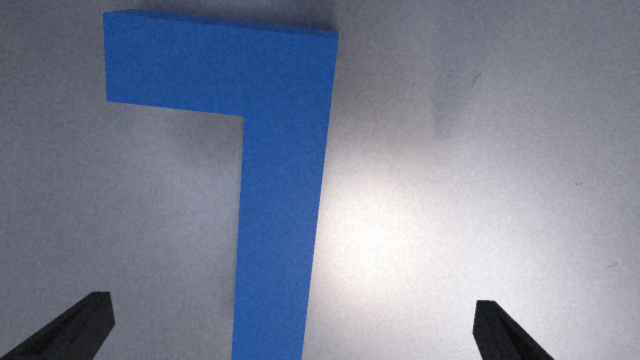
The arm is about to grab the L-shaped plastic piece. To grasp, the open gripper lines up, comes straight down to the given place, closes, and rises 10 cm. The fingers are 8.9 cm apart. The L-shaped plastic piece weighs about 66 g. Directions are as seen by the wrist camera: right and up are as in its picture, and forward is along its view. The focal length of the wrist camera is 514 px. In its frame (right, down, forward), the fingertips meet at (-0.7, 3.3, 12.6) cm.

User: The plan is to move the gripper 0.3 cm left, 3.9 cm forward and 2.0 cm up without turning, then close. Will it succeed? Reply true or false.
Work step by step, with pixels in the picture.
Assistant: Open fingertips: (153, 217) and (429, 222)
Their height above the table: 1.3 cm
Way in: clear.
The fingers overlap it by 0.7 cm from their tips.
Width at the pads: 2.4 cm
Once gripped, the pads press on it head-on.
Weight: about 66 g
Center of mass: (258, 174), 1.6 cm horizontally from the middle of where it's gripped
The pads can hold that.
Answer: true
